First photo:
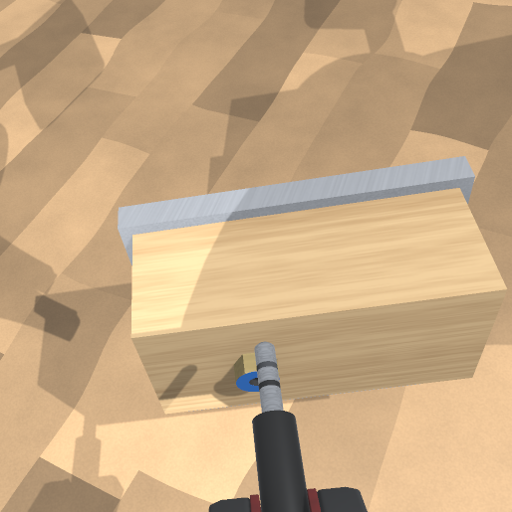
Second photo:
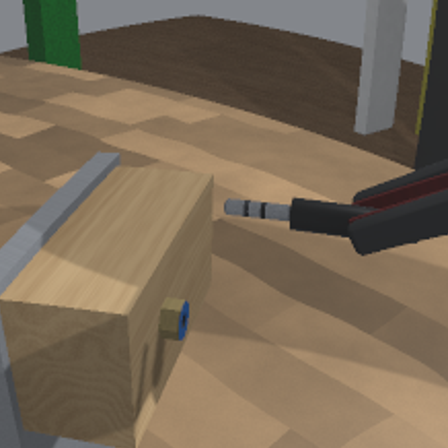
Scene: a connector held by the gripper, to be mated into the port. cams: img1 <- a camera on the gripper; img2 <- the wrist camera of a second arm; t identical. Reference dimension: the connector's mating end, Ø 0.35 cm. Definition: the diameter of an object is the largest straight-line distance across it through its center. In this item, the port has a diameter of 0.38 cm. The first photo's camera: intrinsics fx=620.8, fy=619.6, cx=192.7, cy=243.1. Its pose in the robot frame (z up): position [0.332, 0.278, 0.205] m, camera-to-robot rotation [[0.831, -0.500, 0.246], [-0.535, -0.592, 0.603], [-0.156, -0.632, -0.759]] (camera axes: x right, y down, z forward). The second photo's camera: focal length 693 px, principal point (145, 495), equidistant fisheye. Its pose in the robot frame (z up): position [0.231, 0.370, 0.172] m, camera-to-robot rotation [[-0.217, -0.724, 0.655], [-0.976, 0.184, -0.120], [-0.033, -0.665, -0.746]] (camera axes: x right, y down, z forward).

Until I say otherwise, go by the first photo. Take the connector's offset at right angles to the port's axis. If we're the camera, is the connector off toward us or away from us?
toward us
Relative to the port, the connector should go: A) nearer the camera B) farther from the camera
B
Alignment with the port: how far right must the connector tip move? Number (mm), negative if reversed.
-2.1
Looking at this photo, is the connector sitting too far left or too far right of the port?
It's sitting too far right.
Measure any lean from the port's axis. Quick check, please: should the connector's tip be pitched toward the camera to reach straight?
Yes
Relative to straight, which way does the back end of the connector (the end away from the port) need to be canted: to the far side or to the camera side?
Far side
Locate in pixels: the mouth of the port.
(257, 381)
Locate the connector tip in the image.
(264, 345)
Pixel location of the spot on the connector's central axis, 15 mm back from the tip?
(274, 426)
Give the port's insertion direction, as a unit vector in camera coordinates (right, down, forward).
[-0.05, -0.76, 0.65]
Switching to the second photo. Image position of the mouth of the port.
(183, 320)
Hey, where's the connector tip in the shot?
(225, 206)
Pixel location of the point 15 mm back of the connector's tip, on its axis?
(296, 214)
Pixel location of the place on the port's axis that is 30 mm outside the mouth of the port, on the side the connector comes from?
(311, 342)
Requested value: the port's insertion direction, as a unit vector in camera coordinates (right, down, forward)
[-0.95, -0.20, 0.22]
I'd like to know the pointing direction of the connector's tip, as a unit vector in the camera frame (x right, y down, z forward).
[-0.95, -0.18, 0.26]
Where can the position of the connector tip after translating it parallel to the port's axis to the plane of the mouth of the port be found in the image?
(186, 201)
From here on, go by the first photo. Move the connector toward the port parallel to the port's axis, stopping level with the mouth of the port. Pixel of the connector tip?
(258, 305)
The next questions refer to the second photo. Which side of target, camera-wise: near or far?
Near.
